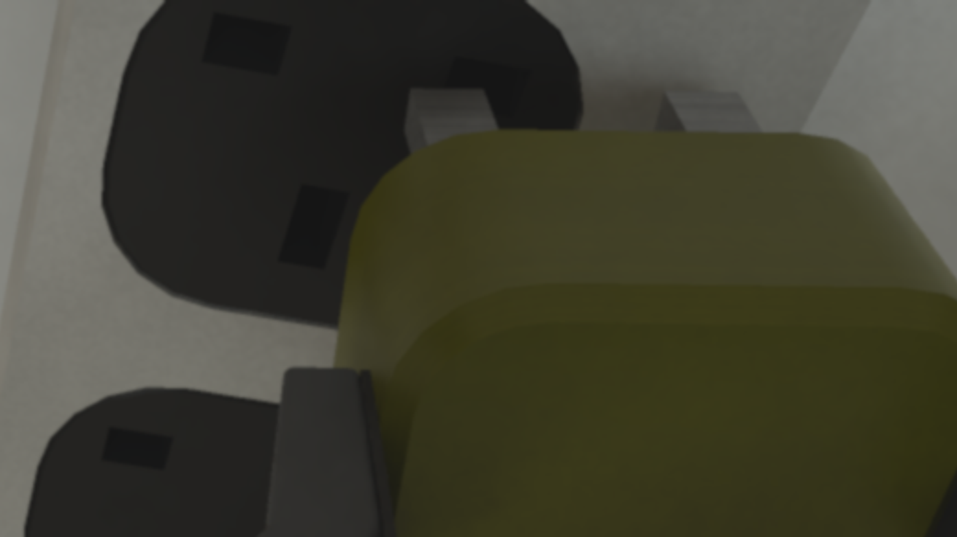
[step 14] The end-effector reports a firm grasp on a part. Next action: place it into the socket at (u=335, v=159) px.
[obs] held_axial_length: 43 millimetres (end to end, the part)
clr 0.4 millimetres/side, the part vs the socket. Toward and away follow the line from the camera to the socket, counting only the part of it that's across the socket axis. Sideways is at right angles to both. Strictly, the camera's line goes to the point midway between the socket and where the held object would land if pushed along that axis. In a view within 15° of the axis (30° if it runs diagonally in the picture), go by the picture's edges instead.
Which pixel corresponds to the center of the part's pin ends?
(545, 203)
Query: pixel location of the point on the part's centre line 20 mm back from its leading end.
(594, 326)
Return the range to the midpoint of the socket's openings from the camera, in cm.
15.6 cm
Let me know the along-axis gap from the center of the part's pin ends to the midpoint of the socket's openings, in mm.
3.6 mm
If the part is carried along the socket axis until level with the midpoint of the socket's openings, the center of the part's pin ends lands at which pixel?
(538, 183)
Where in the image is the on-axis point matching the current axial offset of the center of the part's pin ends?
(339, 178)
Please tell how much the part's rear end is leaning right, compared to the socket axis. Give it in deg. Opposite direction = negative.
1
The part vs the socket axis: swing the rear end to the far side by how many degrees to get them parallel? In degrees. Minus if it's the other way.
0
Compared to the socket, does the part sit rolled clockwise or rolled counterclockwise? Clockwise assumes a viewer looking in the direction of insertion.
counterclockwise
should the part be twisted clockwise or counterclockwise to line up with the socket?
clockwise
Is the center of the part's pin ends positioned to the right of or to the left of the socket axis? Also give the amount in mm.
right, 17.1 mm
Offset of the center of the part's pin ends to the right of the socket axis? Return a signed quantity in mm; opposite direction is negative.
17.1
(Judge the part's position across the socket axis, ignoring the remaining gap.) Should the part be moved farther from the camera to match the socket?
No
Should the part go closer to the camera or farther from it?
Closer
